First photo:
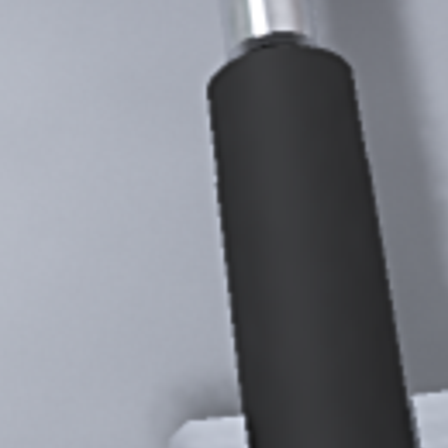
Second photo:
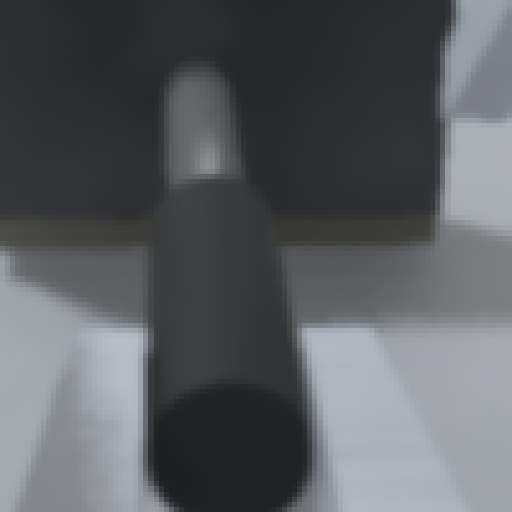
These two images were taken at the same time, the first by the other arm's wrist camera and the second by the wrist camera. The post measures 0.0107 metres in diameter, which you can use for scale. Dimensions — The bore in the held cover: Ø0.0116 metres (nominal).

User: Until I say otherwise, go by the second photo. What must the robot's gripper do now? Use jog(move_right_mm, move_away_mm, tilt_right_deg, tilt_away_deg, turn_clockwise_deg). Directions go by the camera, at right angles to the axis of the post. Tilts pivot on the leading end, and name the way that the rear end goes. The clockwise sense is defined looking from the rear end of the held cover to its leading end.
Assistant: jog(-0.3, 0.0, 0, 0, 0)
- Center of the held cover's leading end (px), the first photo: [279, 82]
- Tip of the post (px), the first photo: [274, 63]
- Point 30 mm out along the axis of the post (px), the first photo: [310, 313]
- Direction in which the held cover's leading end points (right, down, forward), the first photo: [-0.09, -0.82, 0.57]
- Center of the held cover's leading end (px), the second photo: [212, 232]
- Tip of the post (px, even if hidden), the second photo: [209, 226]
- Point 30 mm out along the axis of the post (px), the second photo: [217, 321]
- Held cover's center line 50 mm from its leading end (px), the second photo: [225, 412]
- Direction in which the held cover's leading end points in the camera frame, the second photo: [0.01, -0.43, 0.90]
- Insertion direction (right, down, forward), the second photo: [0.01, -0.43, 0.90]
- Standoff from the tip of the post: 2 mm
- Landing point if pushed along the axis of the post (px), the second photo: [211, 226]
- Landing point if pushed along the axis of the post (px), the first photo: [277, 63]
